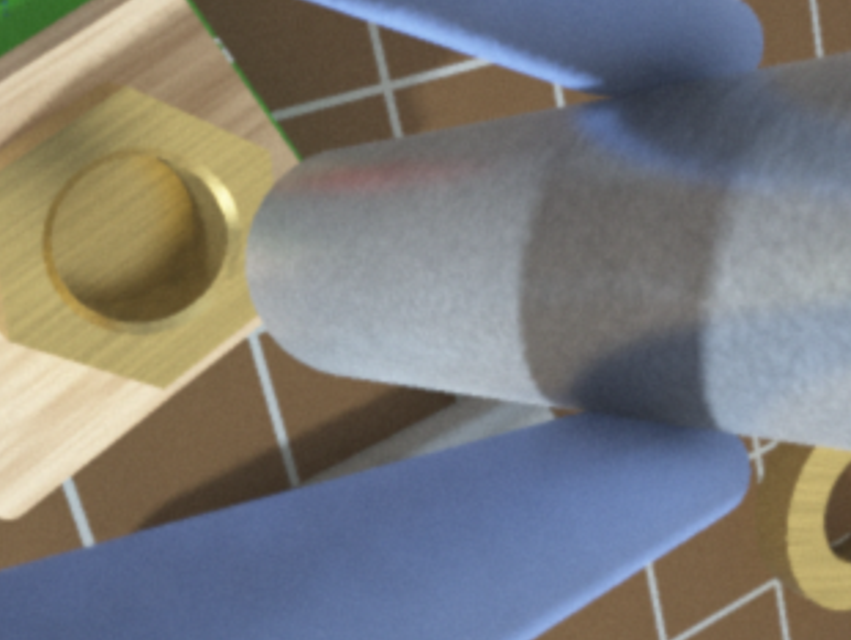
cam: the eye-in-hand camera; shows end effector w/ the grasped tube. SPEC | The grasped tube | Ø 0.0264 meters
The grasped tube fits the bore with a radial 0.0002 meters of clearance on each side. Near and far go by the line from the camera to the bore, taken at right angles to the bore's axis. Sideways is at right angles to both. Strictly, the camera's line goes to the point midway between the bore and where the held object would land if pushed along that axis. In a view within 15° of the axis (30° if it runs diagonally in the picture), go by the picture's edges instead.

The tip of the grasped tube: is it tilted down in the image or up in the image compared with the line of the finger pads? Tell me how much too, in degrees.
Down, 2 degrees
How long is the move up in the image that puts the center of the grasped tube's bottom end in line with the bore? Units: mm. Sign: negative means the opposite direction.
-9
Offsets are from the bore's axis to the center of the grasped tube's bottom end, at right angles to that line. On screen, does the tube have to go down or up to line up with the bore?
Down
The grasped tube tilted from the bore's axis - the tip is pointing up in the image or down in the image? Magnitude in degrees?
Down, 9 degrees
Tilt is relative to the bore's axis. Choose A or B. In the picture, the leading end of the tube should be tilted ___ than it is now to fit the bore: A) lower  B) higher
B
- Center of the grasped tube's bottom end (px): [358, 262]
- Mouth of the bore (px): [145, 241]
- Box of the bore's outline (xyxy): [53, 157, 230, 324]
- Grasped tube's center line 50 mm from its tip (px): [603, 256]
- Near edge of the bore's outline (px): [63, 205]
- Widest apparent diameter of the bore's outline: 178 px
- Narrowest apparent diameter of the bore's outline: 166 px
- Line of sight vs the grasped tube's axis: 24 degrees
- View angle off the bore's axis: 17 degrees
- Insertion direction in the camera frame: [-0.61, -0.17, 0.78]
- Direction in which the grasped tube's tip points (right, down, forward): [-0.62, 0.00, 0.79]
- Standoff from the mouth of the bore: 72 mm
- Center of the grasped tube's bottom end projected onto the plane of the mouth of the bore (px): [172, 189]
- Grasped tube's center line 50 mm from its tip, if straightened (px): [598, 354]
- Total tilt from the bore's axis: 10 degrees
